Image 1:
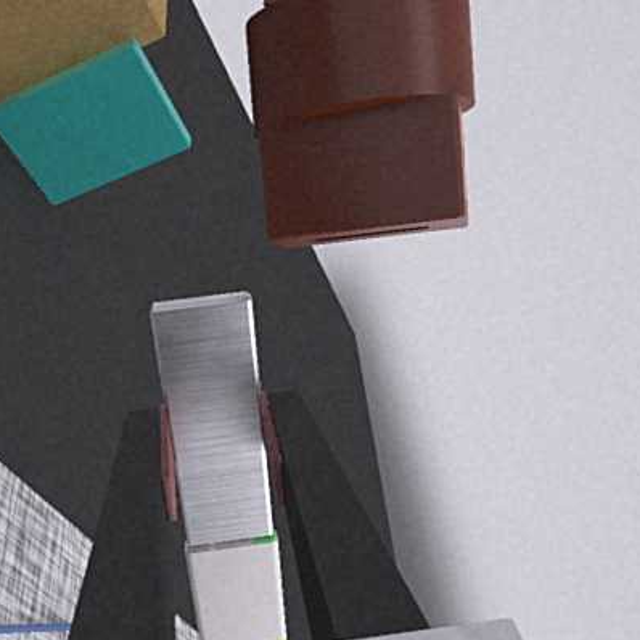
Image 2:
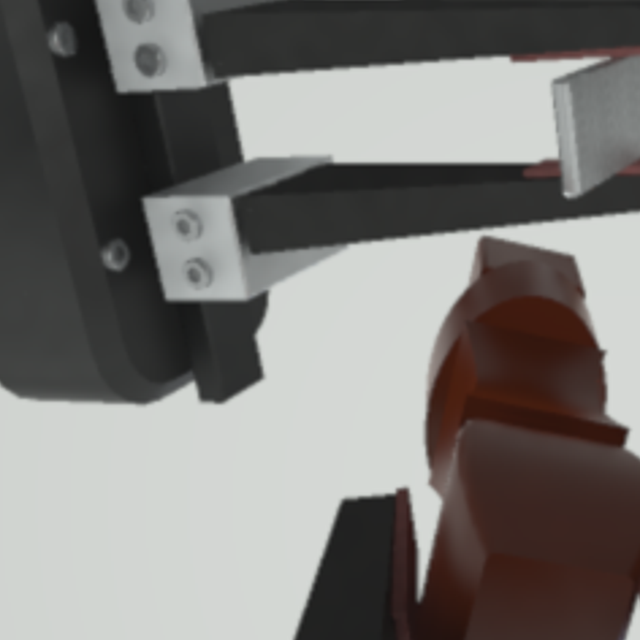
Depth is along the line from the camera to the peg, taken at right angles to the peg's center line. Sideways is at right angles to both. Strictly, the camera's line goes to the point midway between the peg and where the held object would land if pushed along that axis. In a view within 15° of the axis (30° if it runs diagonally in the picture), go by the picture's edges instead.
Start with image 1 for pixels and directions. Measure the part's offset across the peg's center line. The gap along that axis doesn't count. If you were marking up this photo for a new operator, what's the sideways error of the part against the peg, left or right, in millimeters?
Right, 25 mm
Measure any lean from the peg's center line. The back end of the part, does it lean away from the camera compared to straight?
Yes
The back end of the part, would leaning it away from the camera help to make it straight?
No
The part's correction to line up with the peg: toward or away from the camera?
Away
